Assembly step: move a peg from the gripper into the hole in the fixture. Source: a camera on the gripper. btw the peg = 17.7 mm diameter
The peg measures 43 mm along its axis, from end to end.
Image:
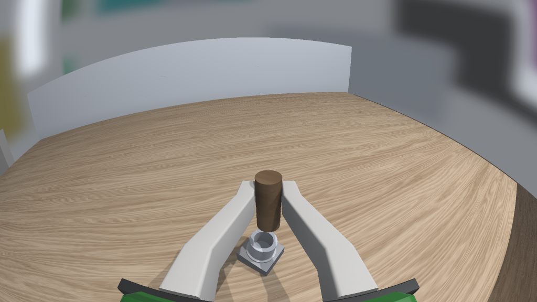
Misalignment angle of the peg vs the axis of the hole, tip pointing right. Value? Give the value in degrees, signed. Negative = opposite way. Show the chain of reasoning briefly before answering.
Tip at [268, 223]
30 mm back along its center line: [268, 192]
If it were straight, that would be at [275, 198]
The difference has a component of 7.8 px left
At about 1.51 px/mm, that's 7.8 / 1.51 = 5.2 mm
Its rear end leans asin(5.2 / 30) = 10° that way, so its tip points right
Answer: 10

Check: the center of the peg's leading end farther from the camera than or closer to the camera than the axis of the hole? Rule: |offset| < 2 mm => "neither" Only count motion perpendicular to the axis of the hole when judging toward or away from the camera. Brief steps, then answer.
Tip at [268, 223], hole at [263, 239]
Gap along the axis ≈ 32.0 mm
Pushed straight in, it lands at [263, 243]
Its miss has a component of 3.7 px closer to the camera
Scale that way ≈ 0.94 px/mm
Offset = 3.7 / 0.94 = 3.9 mm
Answer: closer

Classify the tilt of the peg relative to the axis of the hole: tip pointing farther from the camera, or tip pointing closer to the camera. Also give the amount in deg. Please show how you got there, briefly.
If it were straight, the peg would be seen about 35° from end-on
It's seen about 44° from end-on
Its rear end leans 44 - 35 = 9° farther from the camera, so its tip points closer to the camera
Answer: closer, 9°
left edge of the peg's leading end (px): [257, 222]
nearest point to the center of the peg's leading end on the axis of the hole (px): [268, 219]
